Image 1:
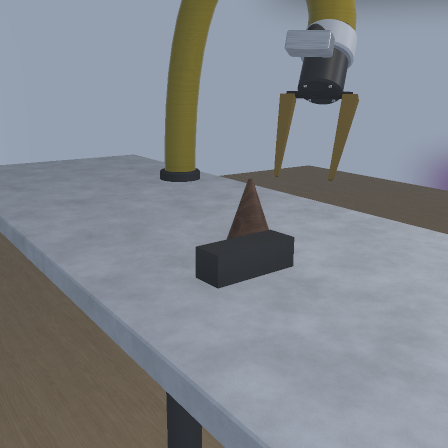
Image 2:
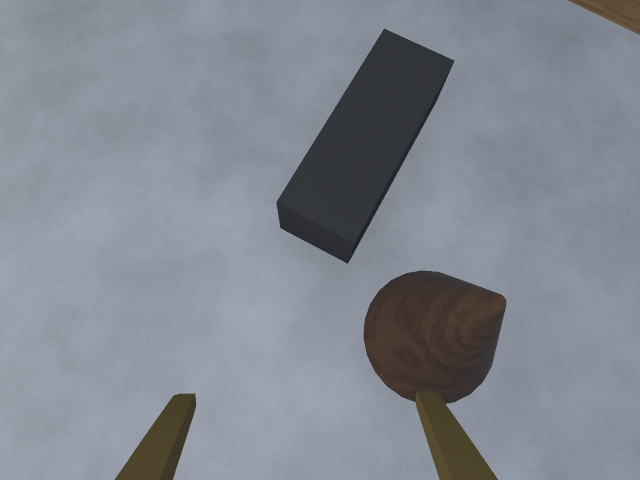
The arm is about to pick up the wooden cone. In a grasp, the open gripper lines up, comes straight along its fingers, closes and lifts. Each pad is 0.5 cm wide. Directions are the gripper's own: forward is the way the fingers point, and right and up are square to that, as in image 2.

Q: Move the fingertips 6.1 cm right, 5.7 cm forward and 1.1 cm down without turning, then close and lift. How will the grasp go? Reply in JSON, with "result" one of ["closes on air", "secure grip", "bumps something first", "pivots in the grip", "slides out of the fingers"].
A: {"result": "secure grip"}
